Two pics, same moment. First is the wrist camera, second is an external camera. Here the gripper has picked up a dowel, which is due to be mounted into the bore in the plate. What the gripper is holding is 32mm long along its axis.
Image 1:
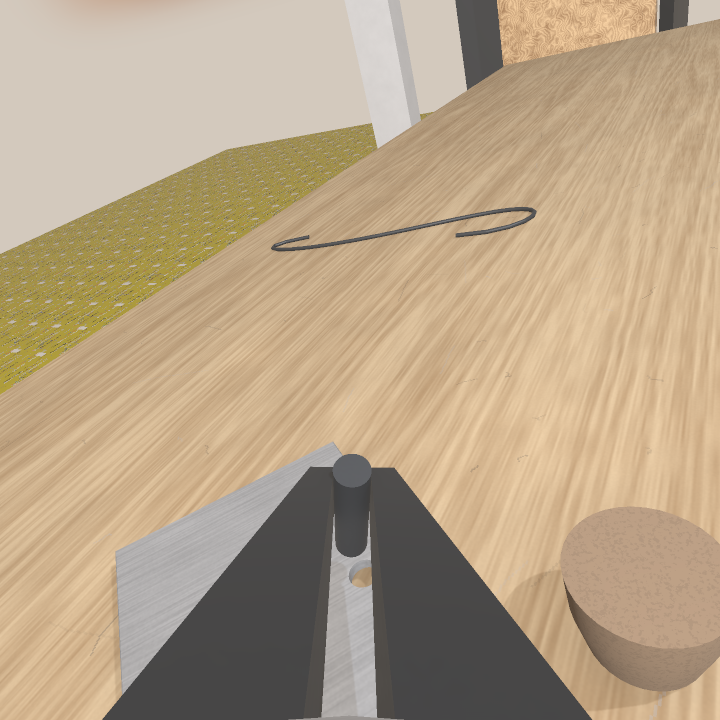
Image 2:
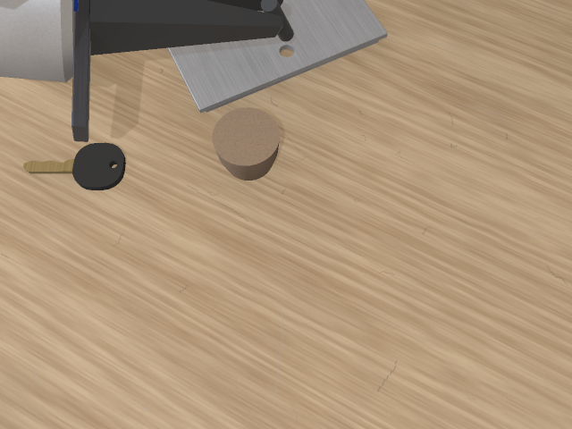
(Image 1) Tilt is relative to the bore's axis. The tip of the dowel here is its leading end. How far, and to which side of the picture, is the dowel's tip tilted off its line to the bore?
10° to the left
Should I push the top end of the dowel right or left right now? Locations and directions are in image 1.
Left
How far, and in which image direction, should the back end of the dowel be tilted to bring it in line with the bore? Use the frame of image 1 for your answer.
10° to the left
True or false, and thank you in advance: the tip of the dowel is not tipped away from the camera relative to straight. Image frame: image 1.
False
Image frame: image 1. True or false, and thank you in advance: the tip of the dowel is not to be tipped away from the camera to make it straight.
True
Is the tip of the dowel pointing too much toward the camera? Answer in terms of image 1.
No
